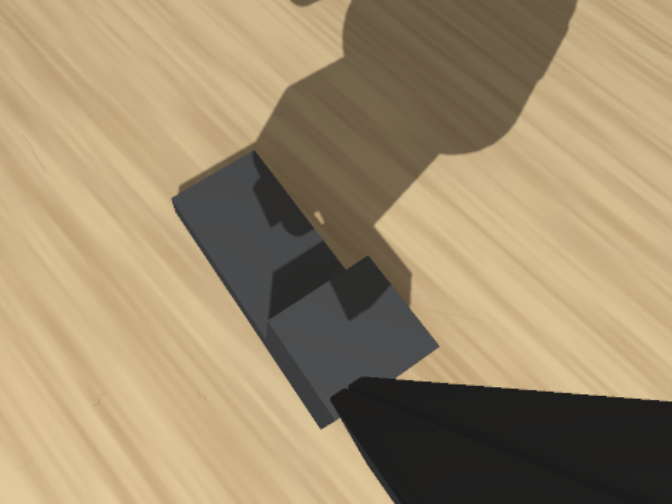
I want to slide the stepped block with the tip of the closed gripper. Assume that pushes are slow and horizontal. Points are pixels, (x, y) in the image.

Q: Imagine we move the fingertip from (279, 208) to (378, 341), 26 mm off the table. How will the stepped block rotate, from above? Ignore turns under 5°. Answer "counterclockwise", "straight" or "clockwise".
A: clockwise
